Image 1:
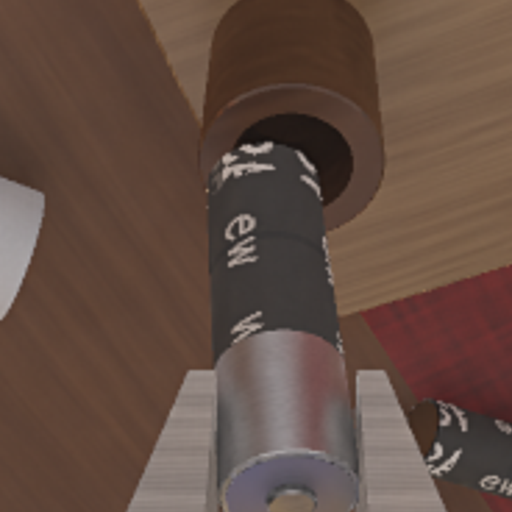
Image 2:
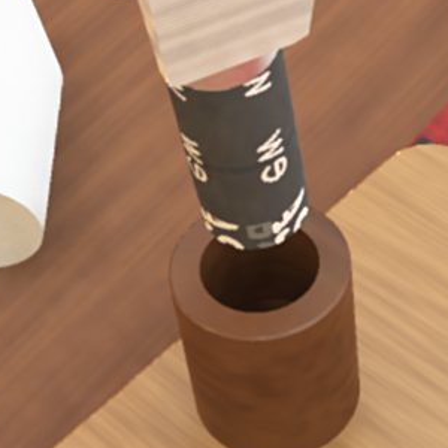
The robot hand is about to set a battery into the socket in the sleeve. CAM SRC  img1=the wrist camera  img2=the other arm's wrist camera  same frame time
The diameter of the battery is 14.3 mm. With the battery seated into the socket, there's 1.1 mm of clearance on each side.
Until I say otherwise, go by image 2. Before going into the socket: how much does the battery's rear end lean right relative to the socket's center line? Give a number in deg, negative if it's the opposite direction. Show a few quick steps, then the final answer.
Leading end at (255, 206)
20 mm back along its center line: (234, 112)
If it were straight, that would be at (240, 99)
The difference has a component of 7.8 px left
At about 8.12 px/mm, that's 7.8 / 8.12 = 1.0 mm
Its rear end leans asin(1.0 / 20) = 3° that way, so its leading end points right
So: -3

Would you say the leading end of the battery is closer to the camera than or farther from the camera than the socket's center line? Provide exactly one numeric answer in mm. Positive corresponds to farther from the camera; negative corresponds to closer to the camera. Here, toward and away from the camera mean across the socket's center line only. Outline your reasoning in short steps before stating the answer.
Image 2: leading end at (255, 206), socket at (259, 264)
Image 1: leading end at (262, 185), socket at (291, 165)
Let g be the gap along the axis, d the offset away from image 2's camera, and s the offset to the right in image 2
s ≈ 0.6 mm
In image 2 it looks 7.8 mm out along the axis: 0.63 g + 0.77 d = 7.8
In image 1 it looks -3.7 mm across the axis (right is positive): -0.95 d + 0.31 s = -3.7
Solving: g = 7.4 mm, d = 4.1 mm
So: 4.1

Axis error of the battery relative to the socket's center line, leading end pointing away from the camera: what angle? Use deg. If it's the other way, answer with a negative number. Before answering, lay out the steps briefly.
If it were straight, the battery would be seen about 41° from end-on
It's seen about 36° from end-on
Its rear end leans 41 - 36 = 5° closer to the camera, so its leading end points farther from the camera
So: 5

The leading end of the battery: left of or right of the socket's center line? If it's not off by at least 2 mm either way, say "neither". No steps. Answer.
neither
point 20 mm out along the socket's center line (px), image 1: (290, 257)
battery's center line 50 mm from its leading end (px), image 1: (290, 496)
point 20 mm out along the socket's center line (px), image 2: (245, 164)
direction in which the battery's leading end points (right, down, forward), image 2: [0.12, 0.51, 0.85]
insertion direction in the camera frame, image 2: [0.09, 0.60, 0.80]
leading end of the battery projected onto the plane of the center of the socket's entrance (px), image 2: (260, 241)
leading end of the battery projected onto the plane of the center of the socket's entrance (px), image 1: (263, 153)
